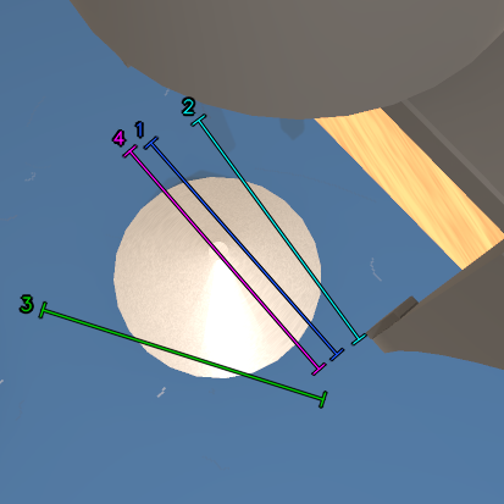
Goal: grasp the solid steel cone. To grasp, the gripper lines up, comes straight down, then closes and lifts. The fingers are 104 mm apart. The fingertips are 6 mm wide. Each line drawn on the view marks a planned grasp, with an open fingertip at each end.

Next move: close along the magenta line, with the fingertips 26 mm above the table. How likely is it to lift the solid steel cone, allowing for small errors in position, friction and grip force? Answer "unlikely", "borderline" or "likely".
unlikely
